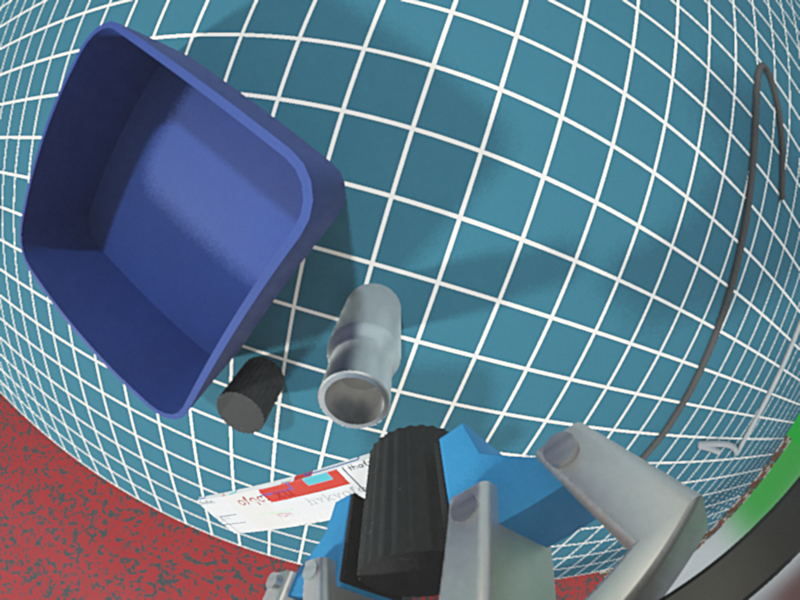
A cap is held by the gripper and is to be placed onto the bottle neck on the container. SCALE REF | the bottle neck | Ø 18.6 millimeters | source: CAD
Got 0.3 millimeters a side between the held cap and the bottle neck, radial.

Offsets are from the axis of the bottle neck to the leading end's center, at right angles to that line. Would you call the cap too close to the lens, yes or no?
No
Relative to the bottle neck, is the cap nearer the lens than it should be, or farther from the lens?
Farther
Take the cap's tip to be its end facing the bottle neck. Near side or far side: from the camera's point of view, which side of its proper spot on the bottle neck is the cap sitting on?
Far side
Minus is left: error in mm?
16 mm
